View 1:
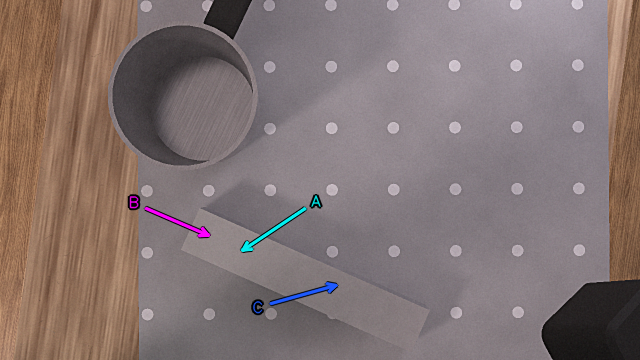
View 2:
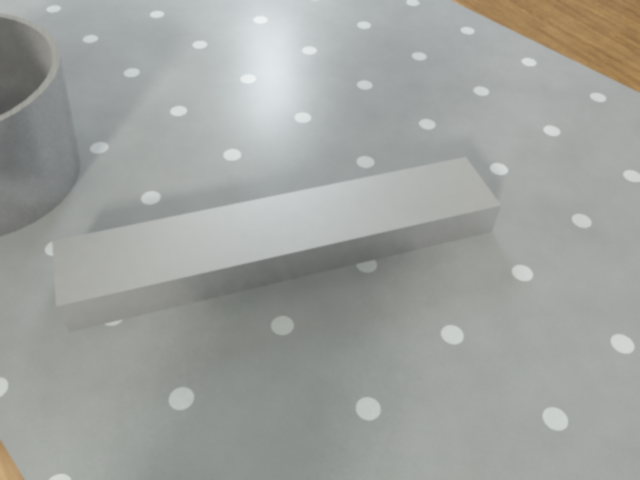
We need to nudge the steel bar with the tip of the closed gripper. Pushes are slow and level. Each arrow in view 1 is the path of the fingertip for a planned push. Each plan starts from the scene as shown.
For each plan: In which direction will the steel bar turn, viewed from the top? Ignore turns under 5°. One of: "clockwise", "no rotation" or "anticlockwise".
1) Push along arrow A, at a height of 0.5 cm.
anticlockwise
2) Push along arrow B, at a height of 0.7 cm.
no rotation
